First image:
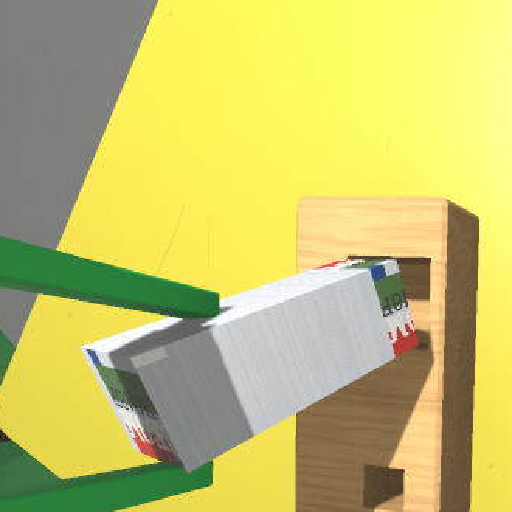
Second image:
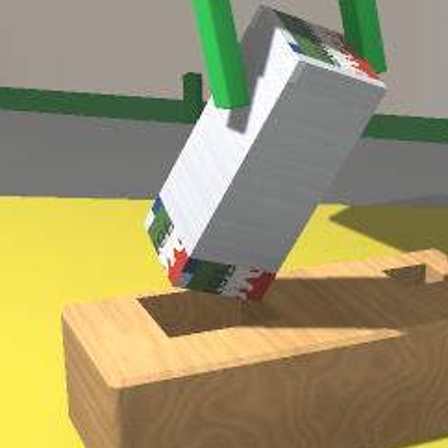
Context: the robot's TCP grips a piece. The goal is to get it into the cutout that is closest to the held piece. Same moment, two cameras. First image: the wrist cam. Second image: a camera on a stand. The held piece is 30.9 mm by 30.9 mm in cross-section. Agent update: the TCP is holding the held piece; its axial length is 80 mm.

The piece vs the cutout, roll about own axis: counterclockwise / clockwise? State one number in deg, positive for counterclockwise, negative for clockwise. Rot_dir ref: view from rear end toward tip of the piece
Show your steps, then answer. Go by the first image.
Across its tip, its midline runs from (365, 259) to (389, 341)
Matched to the cutout, that would run from (367, 260) to (387, 341)
So it's rolled about 4° counterclockwise
=> 4

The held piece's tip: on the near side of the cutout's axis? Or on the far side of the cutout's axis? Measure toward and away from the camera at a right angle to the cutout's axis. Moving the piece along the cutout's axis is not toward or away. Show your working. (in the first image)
The first image: tip at (378, 301), cutout at (387, 302)
The second image: tip at (201, 262), cutout at (207, 308)
Let g be the gap along the axis, d the offset away from the first image's camera, and s the offset downward in the first image
s ≈ 0.1 mm
In the first image it looks 3.2 mm out along the axis: 0.48 g + 0.88 d = 3.2
In the second image it looks 14.4 mm out along the axis: 0.93 g - 0.35 d + 0.11 s = 14.4
Solving: g = 14.0 mm, d = -4.0 mm
=> Near side

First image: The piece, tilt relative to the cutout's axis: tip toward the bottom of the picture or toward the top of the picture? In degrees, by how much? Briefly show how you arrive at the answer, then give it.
Tip at (378, 301)
50 mm back along its center line: (246, 359)
If it were straight, that would be at (282, 297)
The difference has a component of 66.2 px toward the bottom of the picture
At about 3.58 px/mm, that's 66.2 / 3.58 = 18.5 mm
Its rear end leans asin(18.5 / 50) = 22° that way, so its tip points toward the top of the picture
=> Up, 22°

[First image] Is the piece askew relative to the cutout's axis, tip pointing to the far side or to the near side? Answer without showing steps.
Near side

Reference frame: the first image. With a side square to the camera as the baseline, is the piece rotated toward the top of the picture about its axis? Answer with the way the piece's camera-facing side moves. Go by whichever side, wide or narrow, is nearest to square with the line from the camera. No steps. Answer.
No
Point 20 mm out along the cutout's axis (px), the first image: (359, 300)
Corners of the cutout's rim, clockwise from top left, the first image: (346, 255), (431, 257), (428, 350), (345, 345)
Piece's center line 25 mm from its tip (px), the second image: (237, 199)
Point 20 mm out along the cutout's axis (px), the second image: (205, 247)
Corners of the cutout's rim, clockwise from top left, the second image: (135, 298), (240, 282), (281, 319), (169, 338)
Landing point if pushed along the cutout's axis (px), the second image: (203, 304)
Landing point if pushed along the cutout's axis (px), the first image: (396, 302)
